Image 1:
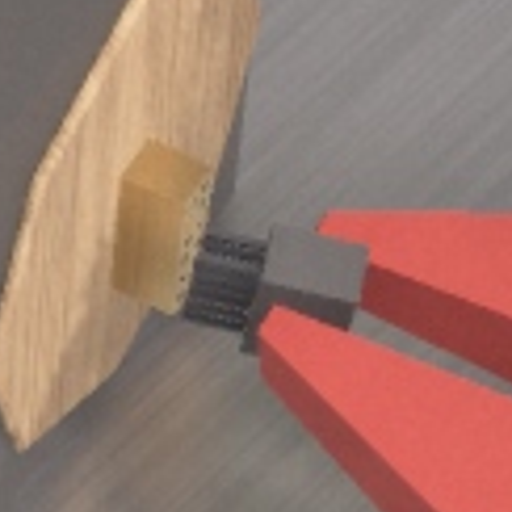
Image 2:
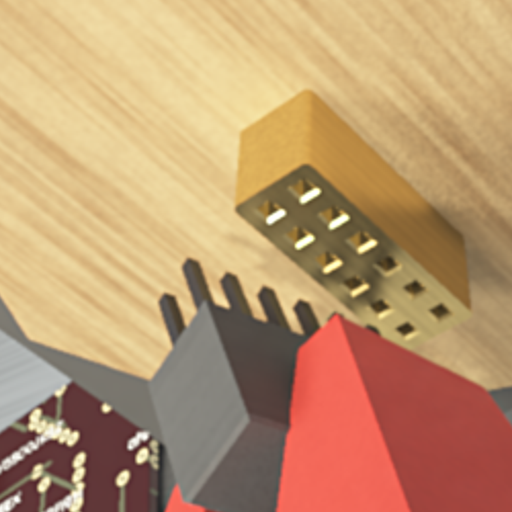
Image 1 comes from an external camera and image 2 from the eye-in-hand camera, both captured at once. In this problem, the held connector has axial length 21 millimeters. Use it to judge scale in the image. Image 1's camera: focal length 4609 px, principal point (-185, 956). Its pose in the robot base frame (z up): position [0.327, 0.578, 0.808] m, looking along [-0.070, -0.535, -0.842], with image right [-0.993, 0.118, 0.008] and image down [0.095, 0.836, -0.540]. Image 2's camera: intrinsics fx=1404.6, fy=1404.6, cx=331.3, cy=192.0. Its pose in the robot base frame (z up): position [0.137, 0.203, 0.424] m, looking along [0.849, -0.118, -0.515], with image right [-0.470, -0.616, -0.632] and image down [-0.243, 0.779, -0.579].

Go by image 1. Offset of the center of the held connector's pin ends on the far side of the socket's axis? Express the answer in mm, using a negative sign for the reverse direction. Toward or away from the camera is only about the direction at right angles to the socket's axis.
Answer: -6.2
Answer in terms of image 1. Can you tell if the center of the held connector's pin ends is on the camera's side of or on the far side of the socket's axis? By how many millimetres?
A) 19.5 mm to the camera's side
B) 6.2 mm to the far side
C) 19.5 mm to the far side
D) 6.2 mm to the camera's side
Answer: D
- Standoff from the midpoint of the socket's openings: 3.3 mm
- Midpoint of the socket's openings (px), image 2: (357, 264)
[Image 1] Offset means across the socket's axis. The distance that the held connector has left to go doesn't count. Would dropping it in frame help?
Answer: No
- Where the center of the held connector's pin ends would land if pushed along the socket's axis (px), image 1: (168, 263)
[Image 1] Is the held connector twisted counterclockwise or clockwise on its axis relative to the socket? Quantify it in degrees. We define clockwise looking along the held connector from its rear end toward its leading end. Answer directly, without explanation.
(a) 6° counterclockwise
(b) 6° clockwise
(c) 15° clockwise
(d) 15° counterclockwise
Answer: d
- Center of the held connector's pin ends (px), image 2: (271, 315)
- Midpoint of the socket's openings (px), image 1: (192, 241)
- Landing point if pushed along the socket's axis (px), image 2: (272, 285)
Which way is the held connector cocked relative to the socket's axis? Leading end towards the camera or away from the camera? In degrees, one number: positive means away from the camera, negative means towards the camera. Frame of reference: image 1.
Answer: -15
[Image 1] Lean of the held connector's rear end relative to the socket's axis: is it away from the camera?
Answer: Yes
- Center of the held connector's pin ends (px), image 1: (192, 274)
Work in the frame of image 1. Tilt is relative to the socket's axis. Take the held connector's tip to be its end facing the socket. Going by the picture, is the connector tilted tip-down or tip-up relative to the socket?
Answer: tip-down
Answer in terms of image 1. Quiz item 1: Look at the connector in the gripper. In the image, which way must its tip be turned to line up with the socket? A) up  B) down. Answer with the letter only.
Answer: A
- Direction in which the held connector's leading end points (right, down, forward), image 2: [-0.29, -0.53, 0.79]
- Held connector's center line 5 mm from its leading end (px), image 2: (288, 354)
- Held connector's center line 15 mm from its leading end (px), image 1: (307, 300)
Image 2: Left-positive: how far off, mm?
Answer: 6.8 mm
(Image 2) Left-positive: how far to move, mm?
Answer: -6.8 mm
